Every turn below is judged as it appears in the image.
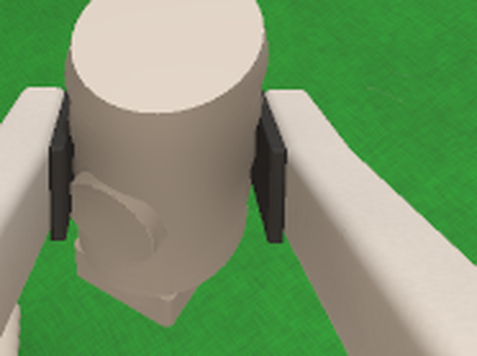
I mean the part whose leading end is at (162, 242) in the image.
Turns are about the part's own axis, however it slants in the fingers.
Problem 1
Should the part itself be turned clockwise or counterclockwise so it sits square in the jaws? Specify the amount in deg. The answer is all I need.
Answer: 32° counterclockwise
